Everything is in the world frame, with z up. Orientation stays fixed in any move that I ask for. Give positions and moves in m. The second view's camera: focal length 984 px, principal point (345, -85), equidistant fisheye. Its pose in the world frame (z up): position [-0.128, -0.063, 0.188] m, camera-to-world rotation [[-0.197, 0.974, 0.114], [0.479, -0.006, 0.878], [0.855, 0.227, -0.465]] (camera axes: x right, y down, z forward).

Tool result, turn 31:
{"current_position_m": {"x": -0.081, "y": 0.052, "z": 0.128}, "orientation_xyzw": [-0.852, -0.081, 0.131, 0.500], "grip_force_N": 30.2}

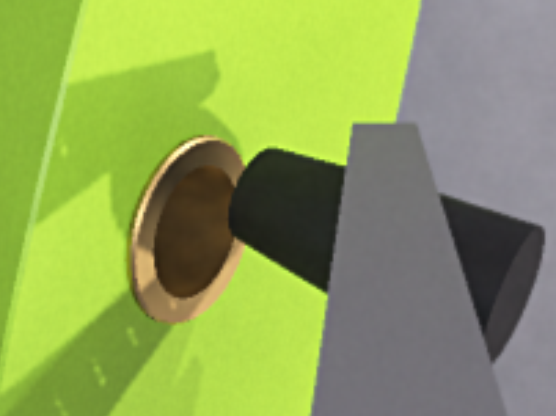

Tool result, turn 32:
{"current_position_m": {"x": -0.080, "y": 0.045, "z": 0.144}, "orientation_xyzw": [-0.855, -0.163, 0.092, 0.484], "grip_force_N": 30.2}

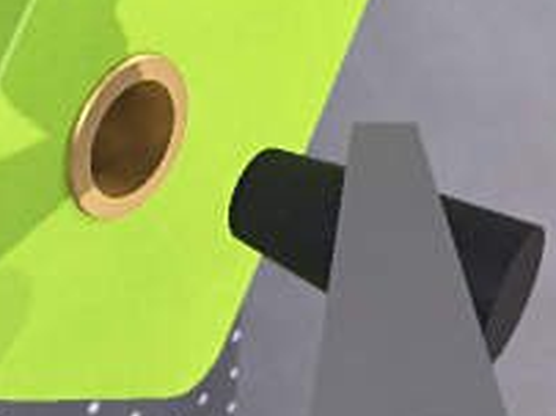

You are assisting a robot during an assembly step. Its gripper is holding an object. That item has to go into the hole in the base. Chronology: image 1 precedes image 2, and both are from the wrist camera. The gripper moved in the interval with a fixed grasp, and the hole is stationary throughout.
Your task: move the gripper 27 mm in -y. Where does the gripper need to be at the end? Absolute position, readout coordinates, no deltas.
{"x": -0.080, "y": 0.018, "z": 0.144}

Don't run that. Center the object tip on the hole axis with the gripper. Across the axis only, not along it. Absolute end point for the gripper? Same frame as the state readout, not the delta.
{"x": -0.080, "y": 0.045, "z": 0.144}
